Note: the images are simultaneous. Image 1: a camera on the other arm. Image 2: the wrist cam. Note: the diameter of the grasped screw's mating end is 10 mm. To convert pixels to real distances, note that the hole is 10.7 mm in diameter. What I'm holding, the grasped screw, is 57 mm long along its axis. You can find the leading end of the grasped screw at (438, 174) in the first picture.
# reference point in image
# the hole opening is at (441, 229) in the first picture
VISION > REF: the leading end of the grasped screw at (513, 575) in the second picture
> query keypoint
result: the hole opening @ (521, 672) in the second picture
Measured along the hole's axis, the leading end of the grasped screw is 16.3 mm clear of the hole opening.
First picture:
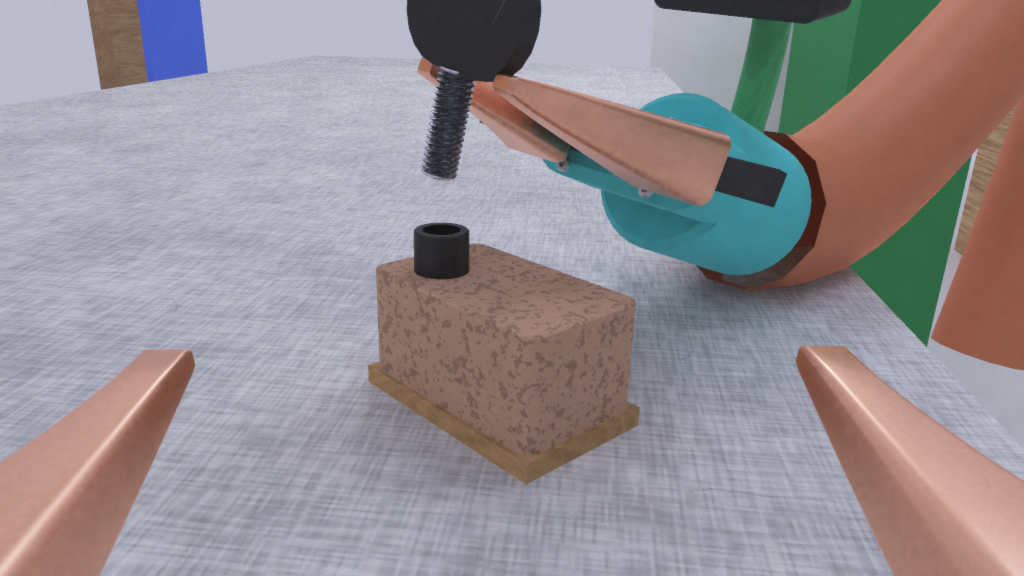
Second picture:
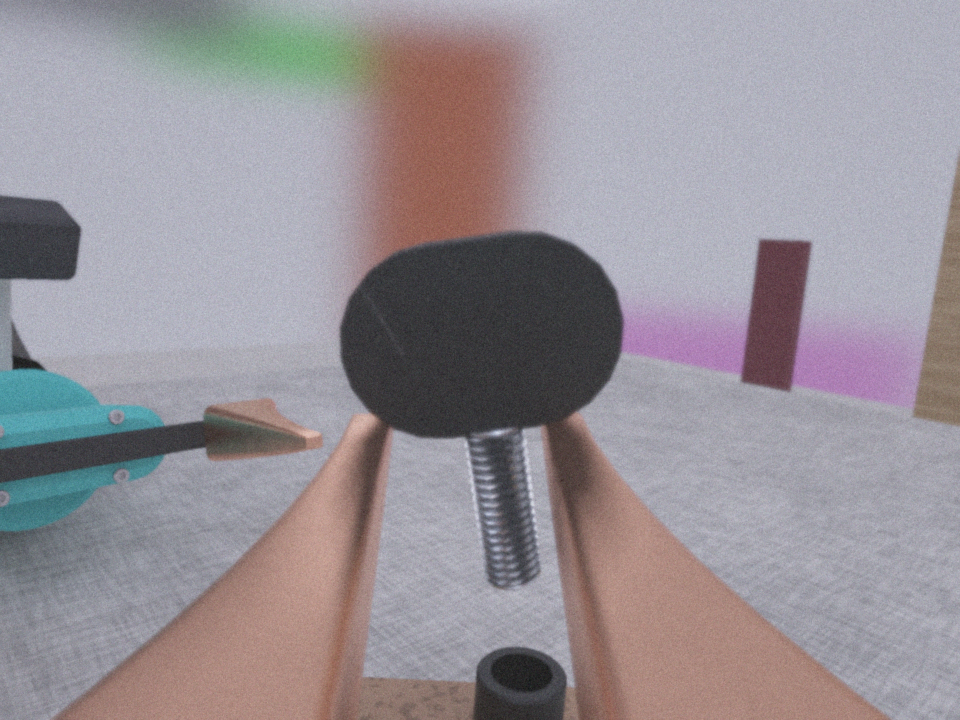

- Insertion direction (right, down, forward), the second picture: [-0.06, 0.98, 0.17]
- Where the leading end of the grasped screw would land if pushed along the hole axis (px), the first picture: (438, 233)
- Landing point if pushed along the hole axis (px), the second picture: (506, 661)

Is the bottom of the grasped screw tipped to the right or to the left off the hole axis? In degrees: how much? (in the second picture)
10 degrees right
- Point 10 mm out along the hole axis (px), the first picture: (441, 194)
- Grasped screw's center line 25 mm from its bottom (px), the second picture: (495, 439)
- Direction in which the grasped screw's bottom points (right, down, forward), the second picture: [0.13, 0.96, 0.26]
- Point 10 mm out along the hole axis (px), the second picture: (525, 618)
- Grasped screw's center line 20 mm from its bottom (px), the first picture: (452, 100)

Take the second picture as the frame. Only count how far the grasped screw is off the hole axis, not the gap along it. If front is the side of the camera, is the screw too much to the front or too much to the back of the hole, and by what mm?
Too much to the back, 2.5 mm.

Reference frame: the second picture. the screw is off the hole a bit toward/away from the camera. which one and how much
away, 2.5 mm

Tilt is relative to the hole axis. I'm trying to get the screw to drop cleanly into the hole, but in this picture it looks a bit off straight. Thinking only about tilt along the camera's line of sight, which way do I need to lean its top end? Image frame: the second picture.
Away from the camera

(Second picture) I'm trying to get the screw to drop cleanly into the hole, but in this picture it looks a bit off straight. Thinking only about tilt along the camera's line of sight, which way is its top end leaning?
Toward the camera

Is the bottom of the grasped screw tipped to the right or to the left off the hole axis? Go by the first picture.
Left

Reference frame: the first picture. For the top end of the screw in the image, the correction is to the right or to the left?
left
